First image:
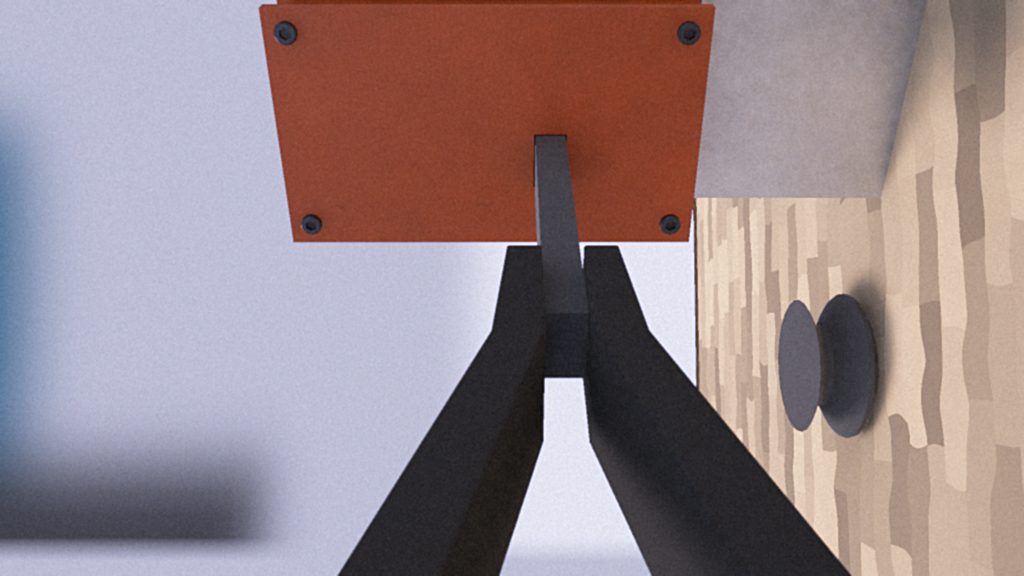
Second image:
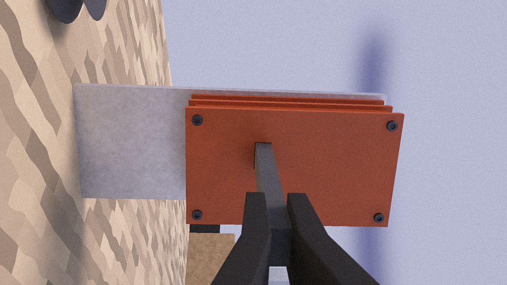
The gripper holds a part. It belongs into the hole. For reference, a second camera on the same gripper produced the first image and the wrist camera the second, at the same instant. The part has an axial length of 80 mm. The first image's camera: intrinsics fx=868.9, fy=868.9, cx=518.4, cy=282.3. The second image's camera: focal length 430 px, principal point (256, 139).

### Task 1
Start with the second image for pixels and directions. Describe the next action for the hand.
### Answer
It's lined up and straight, so push it straight in.
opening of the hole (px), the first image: (549, 161)
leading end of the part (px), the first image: (549, 161)
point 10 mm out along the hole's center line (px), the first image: (551, 177)
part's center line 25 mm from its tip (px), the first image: (553, 205)
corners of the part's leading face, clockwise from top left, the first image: (535, 136), (565, 136), (564, 186), (534, 186)
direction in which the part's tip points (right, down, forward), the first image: [0.00, -0.50, 0.86]
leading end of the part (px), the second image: (262, 156)
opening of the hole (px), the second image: (262, 156)
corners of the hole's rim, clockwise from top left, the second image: (254, 142), (271, 142), (270, 169), (253, 169)
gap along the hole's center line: 0.2 mm
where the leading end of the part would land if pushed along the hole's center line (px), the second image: (262, 156)
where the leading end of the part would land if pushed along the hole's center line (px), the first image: (549, 161)
